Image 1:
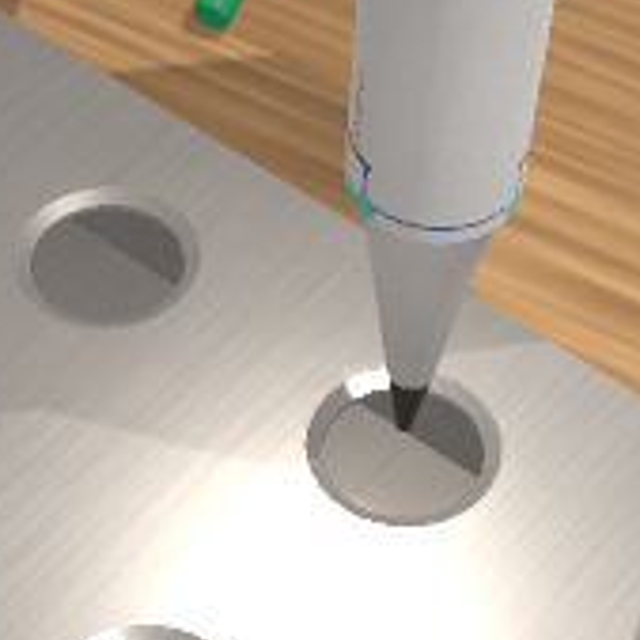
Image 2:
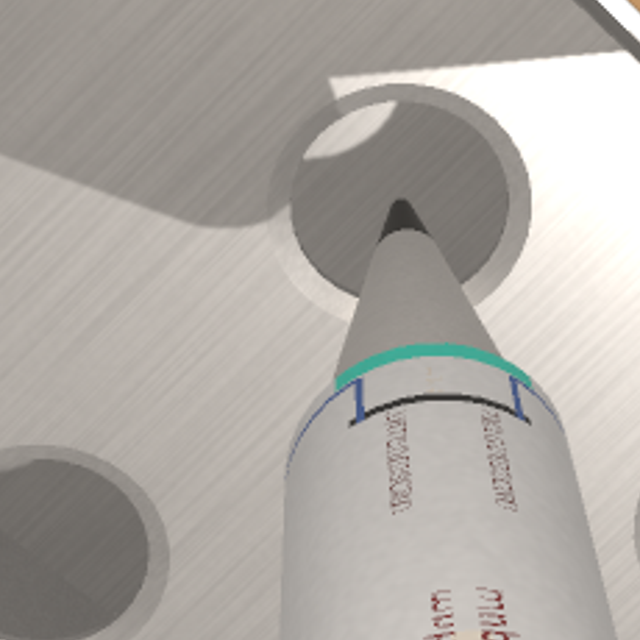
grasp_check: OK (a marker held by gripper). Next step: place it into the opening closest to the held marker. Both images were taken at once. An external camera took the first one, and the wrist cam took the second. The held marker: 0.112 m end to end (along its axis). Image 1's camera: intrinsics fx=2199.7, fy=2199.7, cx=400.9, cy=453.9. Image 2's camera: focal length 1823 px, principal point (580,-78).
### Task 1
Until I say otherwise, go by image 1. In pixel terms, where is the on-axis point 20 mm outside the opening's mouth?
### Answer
(411,338)

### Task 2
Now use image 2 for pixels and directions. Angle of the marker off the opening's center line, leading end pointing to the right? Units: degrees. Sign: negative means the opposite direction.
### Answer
-1.6

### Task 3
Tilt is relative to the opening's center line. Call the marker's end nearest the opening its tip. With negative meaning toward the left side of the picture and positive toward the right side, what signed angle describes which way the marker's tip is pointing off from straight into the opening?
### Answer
-1.6°

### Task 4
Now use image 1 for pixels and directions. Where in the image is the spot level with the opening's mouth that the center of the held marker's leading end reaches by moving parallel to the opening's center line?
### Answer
(403,438)

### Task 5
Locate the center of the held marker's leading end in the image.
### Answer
(403,425)

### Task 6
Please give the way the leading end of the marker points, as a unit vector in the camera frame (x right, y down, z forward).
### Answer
[-0.07, 0.59, 0.81]

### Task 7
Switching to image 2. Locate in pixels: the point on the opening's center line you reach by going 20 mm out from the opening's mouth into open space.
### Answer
(403,310)

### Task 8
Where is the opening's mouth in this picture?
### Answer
(400,209)

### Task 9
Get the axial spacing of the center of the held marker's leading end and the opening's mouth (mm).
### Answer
2.5

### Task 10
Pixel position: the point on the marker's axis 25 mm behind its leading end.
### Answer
(415,343)

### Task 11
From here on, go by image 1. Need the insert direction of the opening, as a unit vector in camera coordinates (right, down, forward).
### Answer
[-0.04, 0.59, 0.81]

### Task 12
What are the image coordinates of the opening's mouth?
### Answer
(403,445)

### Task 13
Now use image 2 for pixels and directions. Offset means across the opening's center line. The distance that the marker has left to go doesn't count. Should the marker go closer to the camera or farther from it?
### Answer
Farther

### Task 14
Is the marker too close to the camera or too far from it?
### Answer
Too close

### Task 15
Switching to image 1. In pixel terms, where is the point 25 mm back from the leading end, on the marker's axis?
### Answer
(420,288)

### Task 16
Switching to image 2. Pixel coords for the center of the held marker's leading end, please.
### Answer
(401,208)

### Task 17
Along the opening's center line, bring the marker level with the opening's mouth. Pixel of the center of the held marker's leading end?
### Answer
(400,197)
